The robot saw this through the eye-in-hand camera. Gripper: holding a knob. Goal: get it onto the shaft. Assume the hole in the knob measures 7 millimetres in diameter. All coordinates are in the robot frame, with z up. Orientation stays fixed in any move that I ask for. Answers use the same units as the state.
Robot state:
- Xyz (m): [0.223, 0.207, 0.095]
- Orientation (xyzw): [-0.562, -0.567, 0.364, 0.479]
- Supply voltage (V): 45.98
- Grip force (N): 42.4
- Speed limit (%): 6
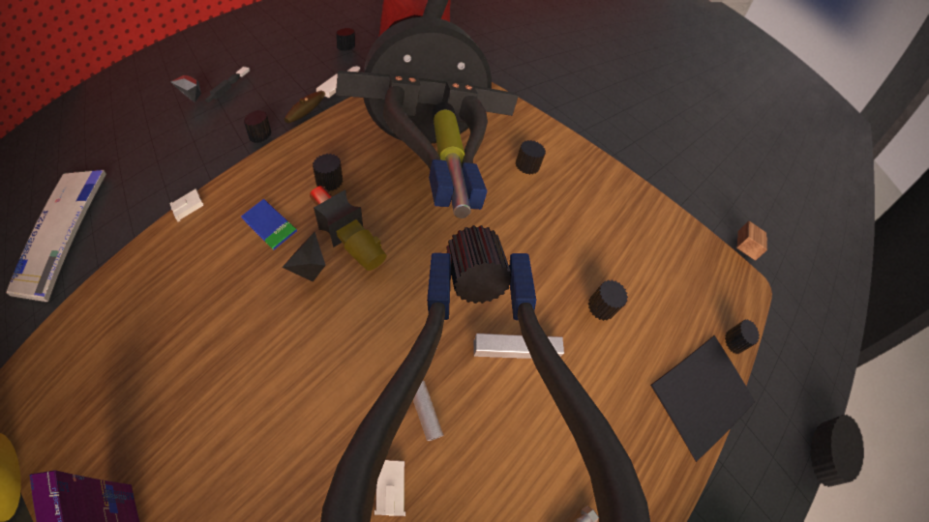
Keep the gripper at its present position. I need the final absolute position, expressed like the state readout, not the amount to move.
[0.223, 0.207, 0.095]
